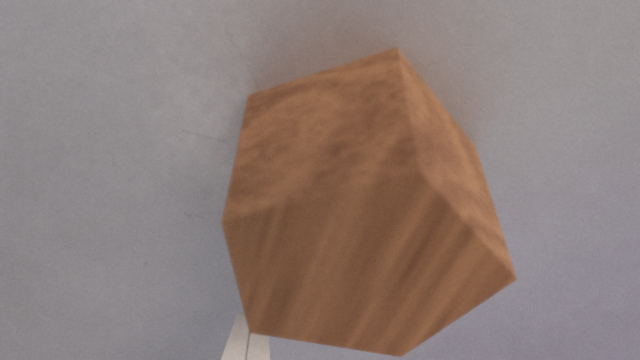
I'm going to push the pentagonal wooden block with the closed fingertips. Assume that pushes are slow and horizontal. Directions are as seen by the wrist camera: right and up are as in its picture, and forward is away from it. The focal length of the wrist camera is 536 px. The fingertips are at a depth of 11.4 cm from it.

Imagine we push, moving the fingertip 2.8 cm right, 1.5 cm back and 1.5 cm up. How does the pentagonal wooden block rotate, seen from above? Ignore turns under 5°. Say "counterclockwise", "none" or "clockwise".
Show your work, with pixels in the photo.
The push goes from [253, 318] to [393, 255].
In the photo, it goes mostly right.
The center of mass is at [357, 208]. Projected to the push's height, it's at [356, 203].
The push's line passes below the center of mass.
Pushing right, below the center of mass, turns it counterclockwise.
Answer: counterclockwise

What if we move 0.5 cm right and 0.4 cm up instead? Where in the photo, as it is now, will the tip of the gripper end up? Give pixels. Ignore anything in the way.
[278, 298]

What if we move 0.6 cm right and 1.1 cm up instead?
[282, 266]
